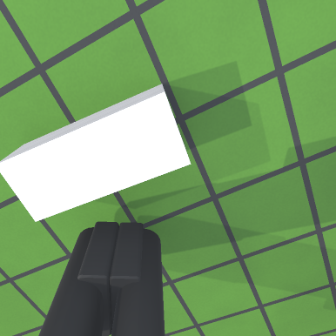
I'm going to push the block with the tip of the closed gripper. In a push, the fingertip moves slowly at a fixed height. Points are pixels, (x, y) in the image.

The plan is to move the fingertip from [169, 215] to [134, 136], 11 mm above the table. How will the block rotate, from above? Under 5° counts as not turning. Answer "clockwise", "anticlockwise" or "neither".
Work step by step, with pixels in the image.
In the image, it goes mostly up.
The center of mass is at [98, 153].
The push's line passes right of the center of mass.
Pushing up, right of the center of mass, turns it counterclockwise.
Answer: anticlockwise
